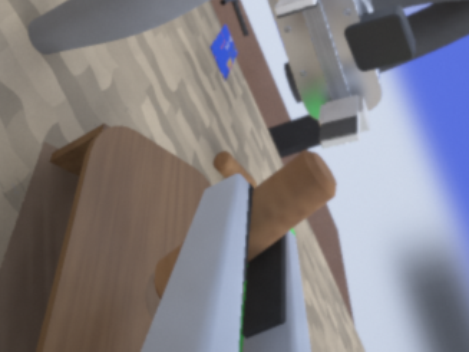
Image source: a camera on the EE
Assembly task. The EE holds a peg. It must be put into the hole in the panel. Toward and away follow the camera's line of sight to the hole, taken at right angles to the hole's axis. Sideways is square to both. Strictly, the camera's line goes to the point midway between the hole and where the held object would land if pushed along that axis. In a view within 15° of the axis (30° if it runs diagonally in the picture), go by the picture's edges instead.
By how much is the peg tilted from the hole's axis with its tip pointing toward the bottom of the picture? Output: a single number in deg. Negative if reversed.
+11
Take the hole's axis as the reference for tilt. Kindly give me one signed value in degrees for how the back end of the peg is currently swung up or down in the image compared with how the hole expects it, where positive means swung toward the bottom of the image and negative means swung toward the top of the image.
-11°
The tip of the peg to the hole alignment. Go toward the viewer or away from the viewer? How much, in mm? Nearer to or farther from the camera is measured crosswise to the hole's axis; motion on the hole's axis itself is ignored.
10.4 mm away
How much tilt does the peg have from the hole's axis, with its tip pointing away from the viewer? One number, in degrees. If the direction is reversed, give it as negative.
-4
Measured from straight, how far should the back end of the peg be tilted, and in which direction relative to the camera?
4°, toward the camera
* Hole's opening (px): (163, 297)
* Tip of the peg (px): (167, 287)
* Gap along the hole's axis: 10.2 mm
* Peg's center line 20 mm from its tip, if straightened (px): (242, 253)
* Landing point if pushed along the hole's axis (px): (131, 303)
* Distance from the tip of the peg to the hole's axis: 10.5 mm
